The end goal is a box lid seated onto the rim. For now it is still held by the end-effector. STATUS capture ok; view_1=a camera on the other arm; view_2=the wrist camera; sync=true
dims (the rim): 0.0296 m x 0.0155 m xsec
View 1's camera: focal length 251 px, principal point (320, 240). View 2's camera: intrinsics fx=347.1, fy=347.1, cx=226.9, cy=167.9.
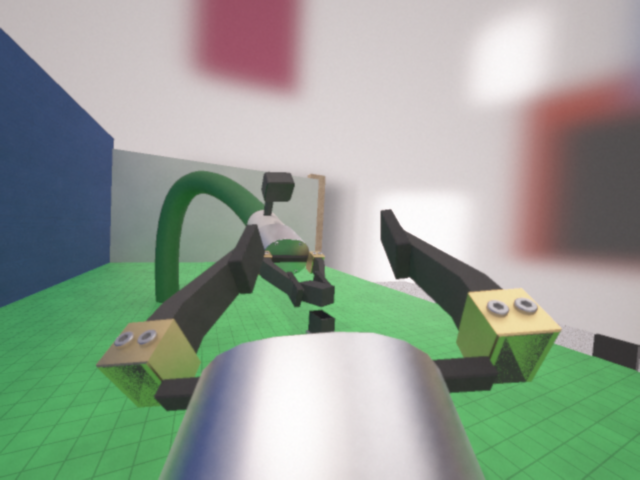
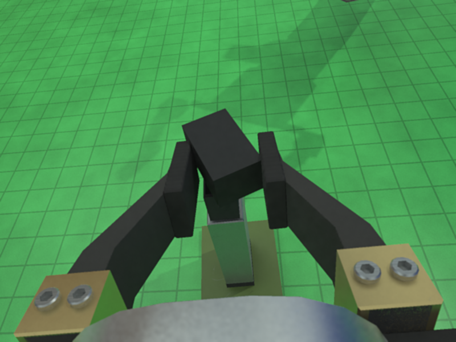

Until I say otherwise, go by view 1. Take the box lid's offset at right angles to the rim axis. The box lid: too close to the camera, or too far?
Too far
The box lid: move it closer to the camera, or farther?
Closer
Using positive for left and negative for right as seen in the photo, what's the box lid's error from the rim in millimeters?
+8 mm
